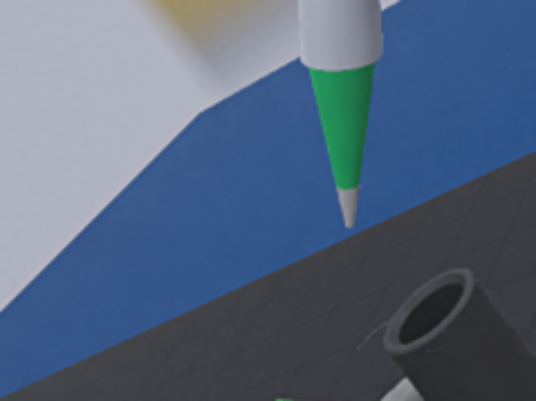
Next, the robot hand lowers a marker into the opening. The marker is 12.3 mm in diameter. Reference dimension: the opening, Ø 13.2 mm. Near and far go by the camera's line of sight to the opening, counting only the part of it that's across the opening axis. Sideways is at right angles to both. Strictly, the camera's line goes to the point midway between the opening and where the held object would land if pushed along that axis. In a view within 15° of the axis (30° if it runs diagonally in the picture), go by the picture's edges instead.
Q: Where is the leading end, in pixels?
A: (350, 225)
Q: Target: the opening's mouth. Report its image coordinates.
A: (427, 308)
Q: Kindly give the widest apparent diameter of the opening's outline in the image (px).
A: 84 px
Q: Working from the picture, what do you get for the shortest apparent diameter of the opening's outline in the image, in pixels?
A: 32 px
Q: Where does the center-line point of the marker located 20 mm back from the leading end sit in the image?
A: (344, 108)
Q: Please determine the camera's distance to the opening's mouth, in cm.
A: 18.6 cm
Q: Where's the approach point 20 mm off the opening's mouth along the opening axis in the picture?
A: (357, 216)
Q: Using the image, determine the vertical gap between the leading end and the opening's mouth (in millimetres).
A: 20.4 mm
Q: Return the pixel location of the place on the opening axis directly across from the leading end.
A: (355, 214)
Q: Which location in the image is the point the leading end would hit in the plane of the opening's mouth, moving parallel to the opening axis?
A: (423, 320)
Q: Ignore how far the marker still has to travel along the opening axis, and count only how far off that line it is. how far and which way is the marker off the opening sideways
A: 1.7 mm left
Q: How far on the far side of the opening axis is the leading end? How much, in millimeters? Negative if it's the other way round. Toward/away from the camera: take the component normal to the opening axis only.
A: -2.5
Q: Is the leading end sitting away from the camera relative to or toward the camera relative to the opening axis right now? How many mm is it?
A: toward, 2.5 mm
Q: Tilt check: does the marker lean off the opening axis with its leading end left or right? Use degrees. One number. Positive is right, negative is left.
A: -29
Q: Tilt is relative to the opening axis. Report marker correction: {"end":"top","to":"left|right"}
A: {"end":"top","to":"left"}
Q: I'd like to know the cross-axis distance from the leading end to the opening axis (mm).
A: 3.1 mm
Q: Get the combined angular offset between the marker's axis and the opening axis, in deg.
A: 33°
